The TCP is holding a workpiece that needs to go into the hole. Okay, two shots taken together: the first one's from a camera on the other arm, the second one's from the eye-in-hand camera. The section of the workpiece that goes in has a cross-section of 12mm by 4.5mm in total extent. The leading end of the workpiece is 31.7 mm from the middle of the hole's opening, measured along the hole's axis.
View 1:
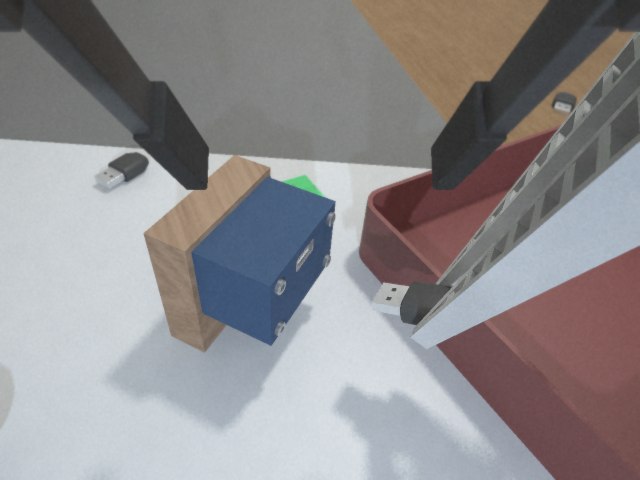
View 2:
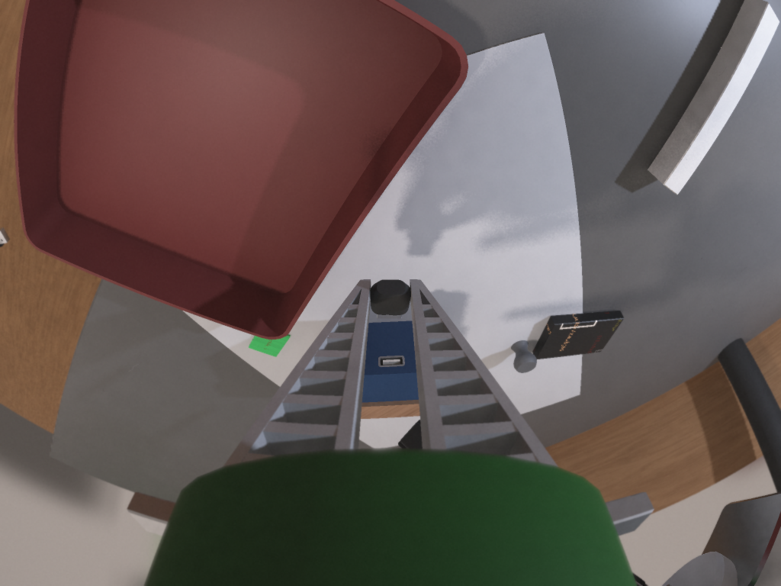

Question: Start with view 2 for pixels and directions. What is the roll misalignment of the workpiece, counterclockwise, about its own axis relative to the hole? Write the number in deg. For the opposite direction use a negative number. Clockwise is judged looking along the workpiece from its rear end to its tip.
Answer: -3
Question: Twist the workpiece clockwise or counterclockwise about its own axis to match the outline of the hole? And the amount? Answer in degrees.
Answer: 3 degrees counterclockwise
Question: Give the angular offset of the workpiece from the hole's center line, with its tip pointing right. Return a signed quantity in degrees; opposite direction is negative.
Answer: -2
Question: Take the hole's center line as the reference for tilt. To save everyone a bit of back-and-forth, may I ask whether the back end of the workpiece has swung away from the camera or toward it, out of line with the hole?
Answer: Toward
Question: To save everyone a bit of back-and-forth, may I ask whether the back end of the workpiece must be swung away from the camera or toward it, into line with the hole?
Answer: Away
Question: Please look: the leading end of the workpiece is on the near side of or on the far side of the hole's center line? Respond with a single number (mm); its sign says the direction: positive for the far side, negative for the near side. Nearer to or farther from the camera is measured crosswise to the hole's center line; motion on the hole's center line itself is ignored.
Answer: 7.1
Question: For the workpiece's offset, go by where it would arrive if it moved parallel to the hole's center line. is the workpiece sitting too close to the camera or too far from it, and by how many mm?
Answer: too far from the camera, 7.1 mm
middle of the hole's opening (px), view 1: (304, 255)
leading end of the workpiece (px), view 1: (378, 296)
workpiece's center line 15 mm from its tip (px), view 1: (415, 302)
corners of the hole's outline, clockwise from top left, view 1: (312, 241), (311, 249), (297, 269), (297, 260)
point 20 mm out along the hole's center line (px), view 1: (351, 274)
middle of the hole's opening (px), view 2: (391, 361)
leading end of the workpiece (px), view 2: (389, 314)
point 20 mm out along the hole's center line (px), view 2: (391, 339)
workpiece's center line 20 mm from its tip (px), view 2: (390, 298)
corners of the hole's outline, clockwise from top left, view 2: (380, 358), (402, 357), (402, 364), (380, 365)
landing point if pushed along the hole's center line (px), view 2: (389, 350)
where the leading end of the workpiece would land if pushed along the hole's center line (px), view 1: (305, 266)
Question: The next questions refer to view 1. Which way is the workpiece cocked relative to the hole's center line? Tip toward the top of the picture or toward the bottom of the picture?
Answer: down
